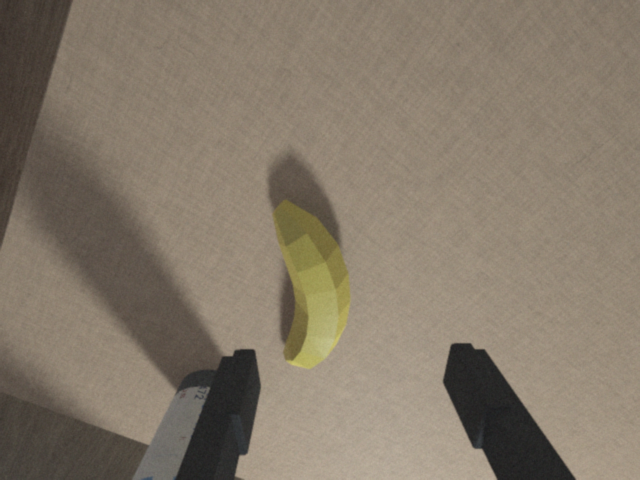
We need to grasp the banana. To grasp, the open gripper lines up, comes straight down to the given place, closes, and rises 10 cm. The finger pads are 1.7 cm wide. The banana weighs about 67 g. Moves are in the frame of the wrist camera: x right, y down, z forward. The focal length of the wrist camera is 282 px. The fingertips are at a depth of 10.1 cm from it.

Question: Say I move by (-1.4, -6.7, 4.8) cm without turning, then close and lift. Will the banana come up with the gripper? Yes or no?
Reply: No

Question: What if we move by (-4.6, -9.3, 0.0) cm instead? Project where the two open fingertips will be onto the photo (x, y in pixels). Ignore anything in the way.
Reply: (129, 108) and (316, 103)
